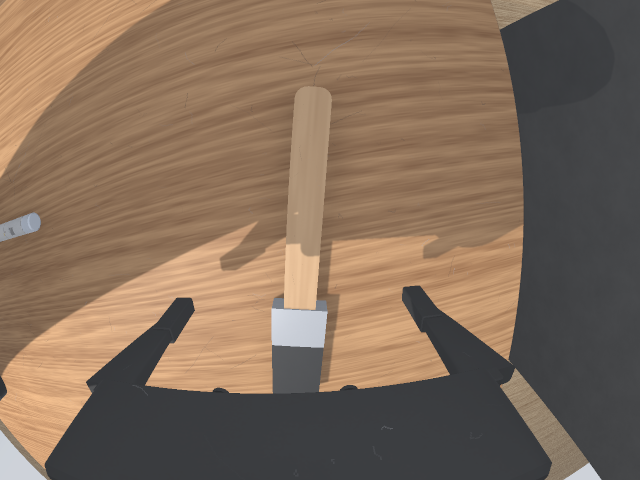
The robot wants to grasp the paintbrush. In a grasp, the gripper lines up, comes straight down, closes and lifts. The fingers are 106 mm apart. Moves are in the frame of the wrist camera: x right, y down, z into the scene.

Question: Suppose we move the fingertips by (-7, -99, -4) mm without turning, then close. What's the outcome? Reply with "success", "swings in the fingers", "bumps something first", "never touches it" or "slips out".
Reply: success

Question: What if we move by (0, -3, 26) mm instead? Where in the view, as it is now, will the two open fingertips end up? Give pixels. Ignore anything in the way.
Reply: (210, 290) and (390, 281)

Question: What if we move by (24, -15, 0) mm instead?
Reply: (236, 277) and (445, 263)
